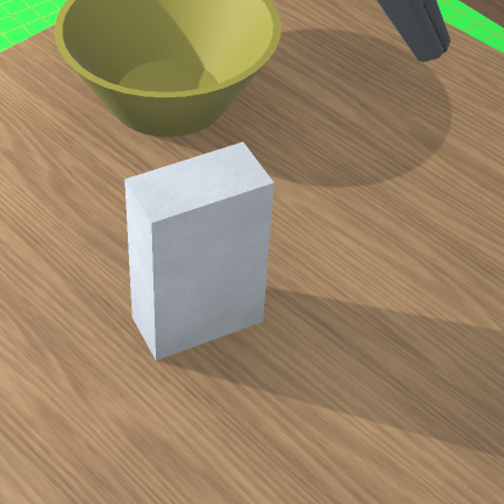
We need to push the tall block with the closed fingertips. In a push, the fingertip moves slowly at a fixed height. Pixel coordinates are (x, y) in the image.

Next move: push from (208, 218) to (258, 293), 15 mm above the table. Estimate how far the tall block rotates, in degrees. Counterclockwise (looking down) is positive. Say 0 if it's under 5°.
-44
